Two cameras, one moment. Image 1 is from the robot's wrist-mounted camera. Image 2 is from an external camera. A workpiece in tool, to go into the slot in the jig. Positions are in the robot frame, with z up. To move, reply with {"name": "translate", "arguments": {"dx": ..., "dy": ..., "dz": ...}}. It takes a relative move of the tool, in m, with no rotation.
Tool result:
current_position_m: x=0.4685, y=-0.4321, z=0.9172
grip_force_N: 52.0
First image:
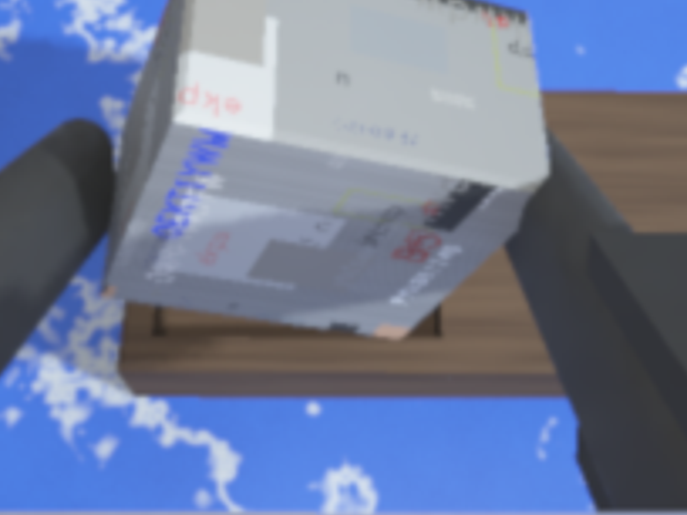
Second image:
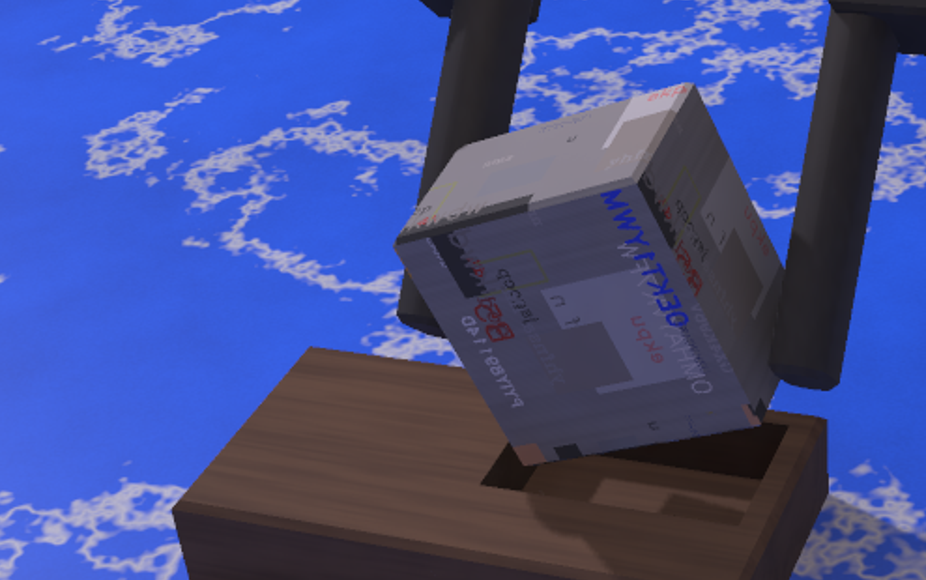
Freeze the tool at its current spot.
{"name": "translate", "arguments": {"dx": 0.0000, "dy": 0.0000, "dz": 0.0000}}
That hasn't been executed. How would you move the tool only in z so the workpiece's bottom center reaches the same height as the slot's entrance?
{"name": "translate", "arguments": {"dx": 0.0000, "dy": 0.0000, "dz": -0.0120}}
